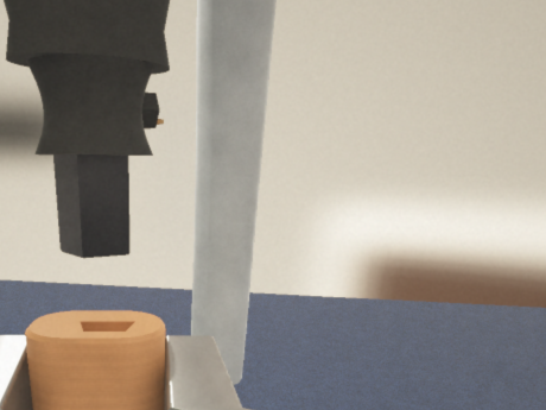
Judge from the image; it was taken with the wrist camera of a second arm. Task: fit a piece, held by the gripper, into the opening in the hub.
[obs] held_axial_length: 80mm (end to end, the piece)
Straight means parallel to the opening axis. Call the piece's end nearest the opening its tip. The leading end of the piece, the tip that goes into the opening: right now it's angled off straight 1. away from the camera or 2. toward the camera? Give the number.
1
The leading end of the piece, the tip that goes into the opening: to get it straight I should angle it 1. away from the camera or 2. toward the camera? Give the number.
2
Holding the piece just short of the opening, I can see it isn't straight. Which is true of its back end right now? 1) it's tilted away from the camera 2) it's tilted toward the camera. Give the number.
2
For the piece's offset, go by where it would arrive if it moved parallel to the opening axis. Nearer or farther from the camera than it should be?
nearer
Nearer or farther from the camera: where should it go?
farther
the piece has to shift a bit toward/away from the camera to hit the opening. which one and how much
away, 12.7 mm
